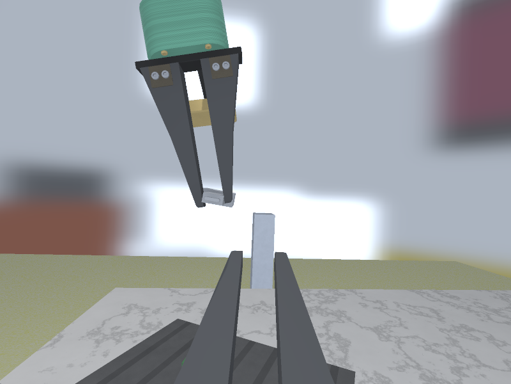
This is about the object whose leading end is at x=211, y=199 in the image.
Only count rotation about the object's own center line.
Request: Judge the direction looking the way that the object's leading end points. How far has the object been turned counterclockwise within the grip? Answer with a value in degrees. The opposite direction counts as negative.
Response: 20

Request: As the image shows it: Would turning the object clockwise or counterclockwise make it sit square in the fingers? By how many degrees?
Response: counterclockwise, 20 deg

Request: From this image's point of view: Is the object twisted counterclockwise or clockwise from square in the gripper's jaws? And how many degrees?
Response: clockwise, 20 deg
